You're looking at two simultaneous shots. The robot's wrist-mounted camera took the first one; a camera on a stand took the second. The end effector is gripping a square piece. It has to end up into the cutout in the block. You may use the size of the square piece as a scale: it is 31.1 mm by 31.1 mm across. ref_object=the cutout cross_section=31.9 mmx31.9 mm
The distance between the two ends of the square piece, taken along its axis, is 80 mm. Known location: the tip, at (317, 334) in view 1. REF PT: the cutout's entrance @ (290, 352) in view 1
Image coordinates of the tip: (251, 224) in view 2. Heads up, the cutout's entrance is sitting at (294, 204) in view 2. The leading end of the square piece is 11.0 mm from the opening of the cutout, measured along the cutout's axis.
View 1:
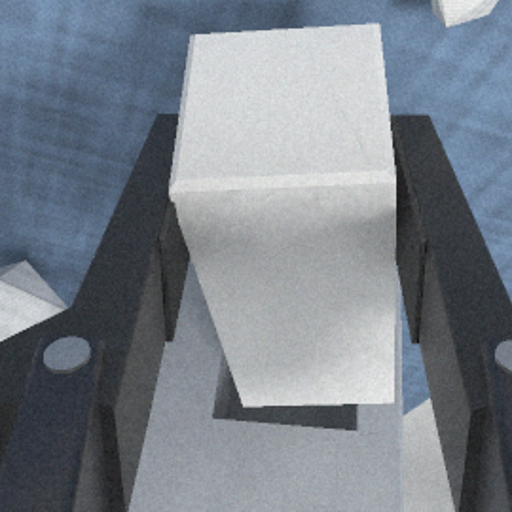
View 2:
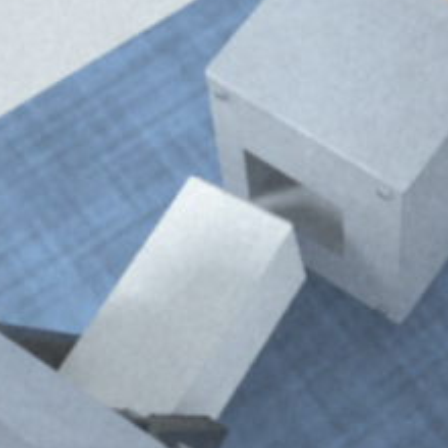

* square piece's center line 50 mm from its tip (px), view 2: (148, 380)
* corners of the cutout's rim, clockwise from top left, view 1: (231, 283), (360, 293), (357, 431), (212, 418)
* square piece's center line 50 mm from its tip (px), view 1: (298, 208)
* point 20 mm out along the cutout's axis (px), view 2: (250, 261)
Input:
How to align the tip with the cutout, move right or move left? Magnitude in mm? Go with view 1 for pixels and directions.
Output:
left, 6.1 mm
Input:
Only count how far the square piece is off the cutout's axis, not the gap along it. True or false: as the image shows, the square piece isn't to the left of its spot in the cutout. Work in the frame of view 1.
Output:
True
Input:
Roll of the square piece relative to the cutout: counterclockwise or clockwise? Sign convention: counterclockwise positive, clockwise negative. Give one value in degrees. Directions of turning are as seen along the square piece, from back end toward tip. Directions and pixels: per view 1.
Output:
5
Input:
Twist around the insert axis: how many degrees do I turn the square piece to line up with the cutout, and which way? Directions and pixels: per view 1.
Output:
5°, clockwise
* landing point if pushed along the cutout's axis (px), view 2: (275, 193)
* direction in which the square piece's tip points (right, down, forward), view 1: [0.10, 0.70, 0.71]
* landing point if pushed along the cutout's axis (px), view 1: (316, 354)
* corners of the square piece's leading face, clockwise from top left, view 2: (197, 176), (291, 222), (304, 269), (215, 225)
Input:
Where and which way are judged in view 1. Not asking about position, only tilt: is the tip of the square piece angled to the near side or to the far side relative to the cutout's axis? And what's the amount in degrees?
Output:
near side, 2 degrees
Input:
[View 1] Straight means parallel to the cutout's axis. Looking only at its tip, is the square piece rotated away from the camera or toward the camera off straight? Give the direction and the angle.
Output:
Toward the camera, 2°
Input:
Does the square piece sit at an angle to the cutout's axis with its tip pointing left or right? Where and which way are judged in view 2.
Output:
left
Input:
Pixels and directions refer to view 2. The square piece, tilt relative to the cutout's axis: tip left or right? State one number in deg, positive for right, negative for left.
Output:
-5
